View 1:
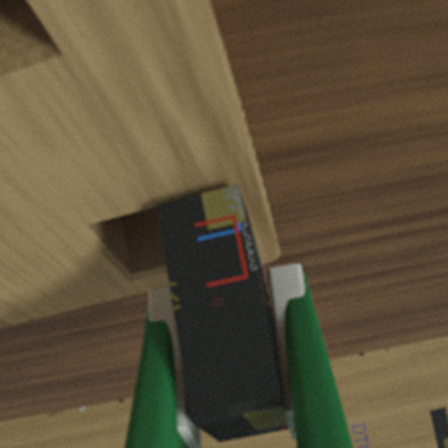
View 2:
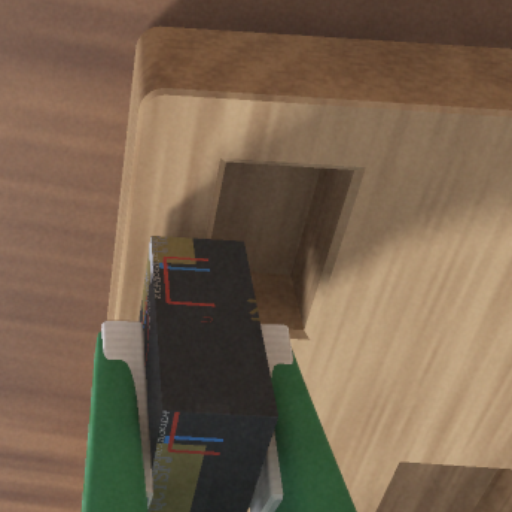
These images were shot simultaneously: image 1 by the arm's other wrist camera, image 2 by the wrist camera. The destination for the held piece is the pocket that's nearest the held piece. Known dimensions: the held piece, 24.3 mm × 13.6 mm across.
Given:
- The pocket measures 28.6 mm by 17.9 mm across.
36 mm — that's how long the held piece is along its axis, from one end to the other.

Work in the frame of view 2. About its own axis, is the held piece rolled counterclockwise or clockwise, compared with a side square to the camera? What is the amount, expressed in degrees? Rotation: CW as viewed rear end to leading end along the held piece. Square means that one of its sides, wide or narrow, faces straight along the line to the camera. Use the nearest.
13° clockwise
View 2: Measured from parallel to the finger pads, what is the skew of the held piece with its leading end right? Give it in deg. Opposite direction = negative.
3
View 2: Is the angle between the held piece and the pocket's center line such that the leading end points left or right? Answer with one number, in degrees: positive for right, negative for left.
0
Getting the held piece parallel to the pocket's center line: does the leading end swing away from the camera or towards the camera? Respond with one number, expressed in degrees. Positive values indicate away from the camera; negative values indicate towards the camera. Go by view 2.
1
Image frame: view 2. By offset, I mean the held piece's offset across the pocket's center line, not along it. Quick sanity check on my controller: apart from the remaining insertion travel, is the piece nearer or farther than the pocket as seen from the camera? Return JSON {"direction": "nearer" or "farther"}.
{"direction": "farther"}
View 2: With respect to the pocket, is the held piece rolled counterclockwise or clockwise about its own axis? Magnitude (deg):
0°
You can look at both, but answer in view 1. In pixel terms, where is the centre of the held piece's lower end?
(210, 224)
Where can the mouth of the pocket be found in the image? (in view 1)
(156, 244)
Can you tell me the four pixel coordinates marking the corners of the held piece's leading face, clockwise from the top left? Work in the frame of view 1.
(155, 204), (238, 184), (257, 241), (187, 257)
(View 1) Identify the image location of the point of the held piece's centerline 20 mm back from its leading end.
(231, 333)
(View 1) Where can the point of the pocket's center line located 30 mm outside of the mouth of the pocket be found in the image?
(183, 400)
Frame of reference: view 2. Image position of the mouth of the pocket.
(269, 256)
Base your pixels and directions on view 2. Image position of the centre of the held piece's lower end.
(185, 304)
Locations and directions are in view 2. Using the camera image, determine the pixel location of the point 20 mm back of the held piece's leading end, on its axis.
(194, 394)
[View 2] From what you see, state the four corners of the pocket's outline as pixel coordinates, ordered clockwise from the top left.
(226, 165), (356, 174), (305, 334), (194, 327)
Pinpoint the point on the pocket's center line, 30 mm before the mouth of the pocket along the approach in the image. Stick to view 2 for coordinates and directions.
(298, 393)
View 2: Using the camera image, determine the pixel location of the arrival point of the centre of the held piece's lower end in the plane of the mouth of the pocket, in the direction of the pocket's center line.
(184, 295)
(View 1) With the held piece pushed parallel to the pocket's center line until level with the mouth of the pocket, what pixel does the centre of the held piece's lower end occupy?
(208, 212)
